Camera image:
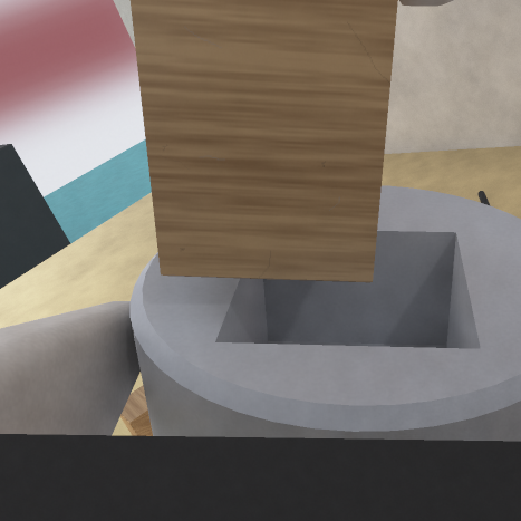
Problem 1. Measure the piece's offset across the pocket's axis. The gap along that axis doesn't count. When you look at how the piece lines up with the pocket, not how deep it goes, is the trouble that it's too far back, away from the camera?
Yes
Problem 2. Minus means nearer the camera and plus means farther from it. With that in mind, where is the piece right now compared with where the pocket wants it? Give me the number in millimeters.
+1 mm
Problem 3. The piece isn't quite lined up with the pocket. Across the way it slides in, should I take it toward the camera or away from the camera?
toward
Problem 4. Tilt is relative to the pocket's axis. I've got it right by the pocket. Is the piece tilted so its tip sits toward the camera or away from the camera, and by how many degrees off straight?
Tip away from the camera, 3.3°
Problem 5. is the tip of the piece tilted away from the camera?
yes
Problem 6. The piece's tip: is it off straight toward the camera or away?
Away, by 3.3°.
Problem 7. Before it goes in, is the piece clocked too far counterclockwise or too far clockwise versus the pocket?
counterclockwise
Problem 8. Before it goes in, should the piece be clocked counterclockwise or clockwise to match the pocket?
clockwise
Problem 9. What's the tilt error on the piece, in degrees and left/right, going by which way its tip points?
3.2° left
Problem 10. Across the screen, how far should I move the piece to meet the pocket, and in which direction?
12 mm to the right
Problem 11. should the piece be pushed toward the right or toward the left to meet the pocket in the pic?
toward the right
